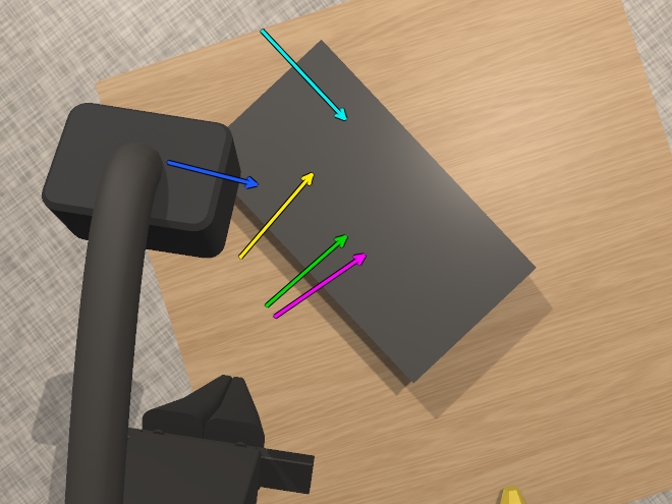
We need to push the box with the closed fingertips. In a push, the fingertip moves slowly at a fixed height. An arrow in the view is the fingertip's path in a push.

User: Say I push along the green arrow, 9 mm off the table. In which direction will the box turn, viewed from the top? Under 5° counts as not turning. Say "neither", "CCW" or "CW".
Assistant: neither
